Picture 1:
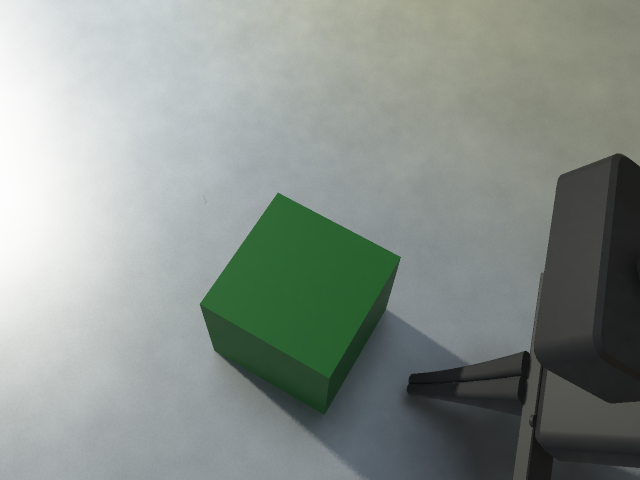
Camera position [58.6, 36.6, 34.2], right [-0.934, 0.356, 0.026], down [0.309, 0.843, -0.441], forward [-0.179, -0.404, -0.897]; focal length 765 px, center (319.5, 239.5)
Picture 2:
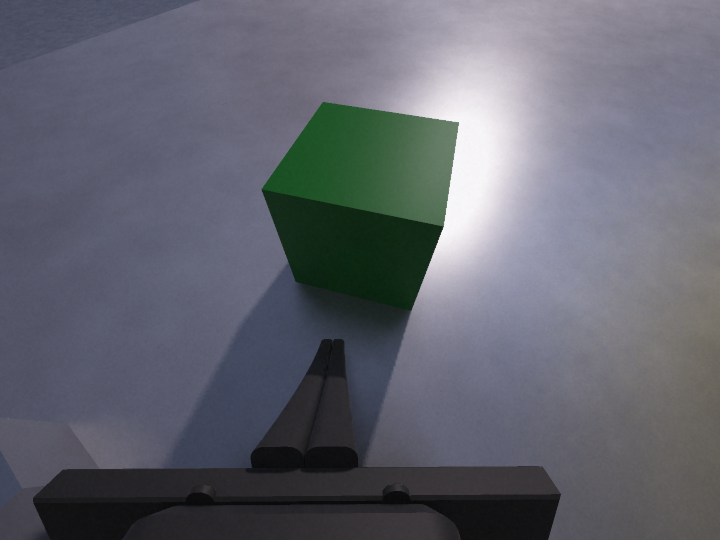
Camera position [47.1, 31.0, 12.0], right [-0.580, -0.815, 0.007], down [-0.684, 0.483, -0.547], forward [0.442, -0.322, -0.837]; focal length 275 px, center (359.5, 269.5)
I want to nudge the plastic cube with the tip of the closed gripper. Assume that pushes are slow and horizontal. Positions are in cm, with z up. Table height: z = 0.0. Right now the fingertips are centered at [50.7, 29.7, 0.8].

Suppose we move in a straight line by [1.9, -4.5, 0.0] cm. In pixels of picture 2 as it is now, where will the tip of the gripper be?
[388, 260]

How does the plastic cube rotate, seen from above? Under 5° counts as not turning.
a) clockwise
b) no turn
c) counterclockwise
c

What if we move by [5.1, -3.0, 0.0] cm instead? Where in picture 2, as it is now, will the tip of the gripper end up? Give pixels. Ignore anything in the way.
[329, 233]

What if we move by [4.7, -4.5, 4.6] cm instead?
[356, 149]

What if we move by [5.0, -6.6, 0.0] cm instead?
[383, 206]

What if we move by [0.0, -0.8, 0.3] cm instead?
[348, 329]
